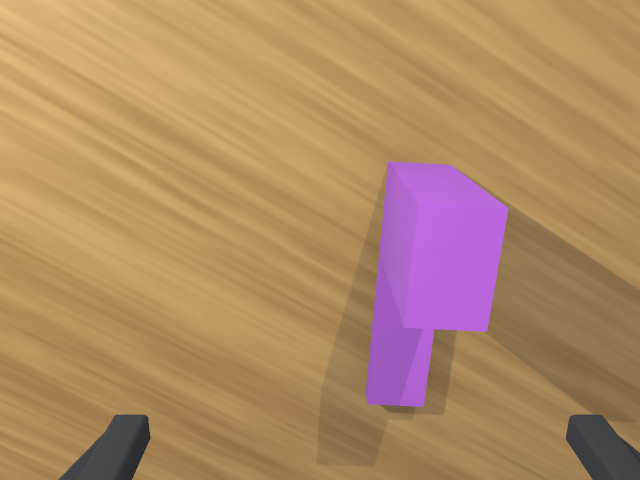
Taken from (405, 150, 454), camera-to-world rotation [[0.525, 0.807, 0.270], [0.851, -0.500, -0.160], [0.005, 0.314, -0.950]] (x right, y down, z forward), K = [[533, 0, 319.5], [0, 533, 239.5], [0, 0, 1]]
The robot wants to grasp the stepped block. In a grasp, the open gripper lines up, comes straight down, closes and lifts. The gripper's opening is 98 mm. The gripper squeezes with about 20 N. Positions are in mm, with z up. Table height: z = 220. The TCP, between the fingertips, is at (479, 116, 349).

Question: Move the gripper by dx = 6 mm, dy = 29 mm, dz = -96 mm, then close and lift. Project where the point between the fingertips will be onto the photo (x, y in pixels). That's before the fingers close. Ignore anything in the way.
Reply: (410, 251)

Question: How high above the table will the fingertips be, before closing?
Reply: 33 mm

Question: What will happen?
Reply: It's held firmly, and lifts cleanly.
